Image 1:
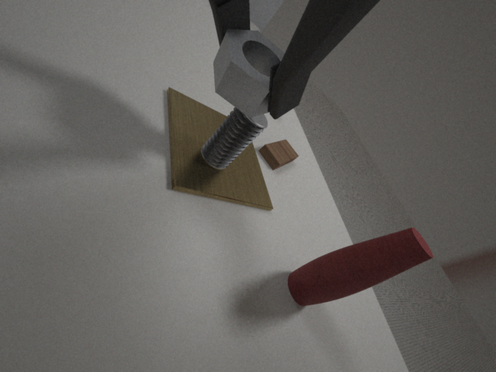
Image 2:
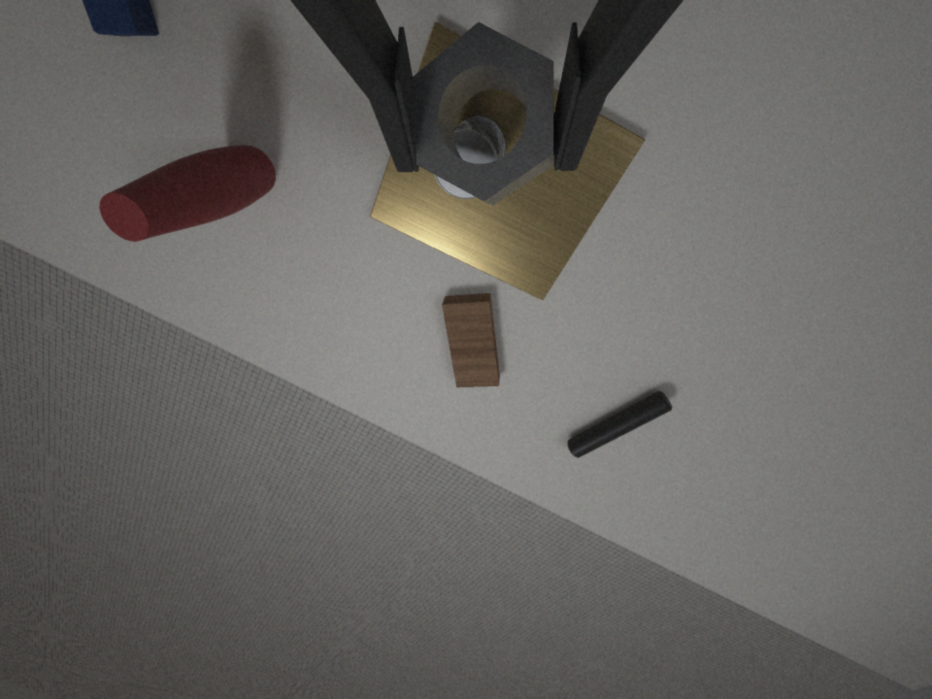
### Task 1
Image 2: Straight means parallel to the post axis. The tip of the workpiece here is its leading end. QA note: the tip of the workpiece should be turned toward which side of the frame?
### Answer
Left
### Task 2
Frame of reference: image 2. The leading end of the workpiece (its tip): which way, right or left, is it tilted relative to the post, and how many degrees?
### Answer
Right, 5°
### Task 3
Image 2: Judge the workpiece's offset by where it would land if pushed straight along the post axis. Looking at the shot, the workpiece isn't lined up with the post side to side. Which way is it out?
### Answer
Right
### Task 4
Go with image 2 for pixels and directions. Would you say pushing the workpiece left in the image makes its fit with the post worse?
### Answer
No
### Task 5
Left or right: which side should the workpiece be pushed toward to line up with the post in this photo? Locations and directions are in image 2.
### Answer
left
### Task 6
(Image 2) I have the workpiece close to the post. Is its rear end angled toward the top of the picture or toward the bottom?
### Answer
Top
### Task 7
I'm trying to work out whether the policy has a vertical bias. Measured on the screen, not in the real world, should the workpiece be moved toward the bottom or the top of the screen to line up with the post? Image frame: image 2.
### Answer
Bottom
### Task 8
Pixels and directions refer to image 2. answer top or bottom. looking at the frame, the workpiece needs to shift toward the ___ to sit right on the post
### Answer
bottom
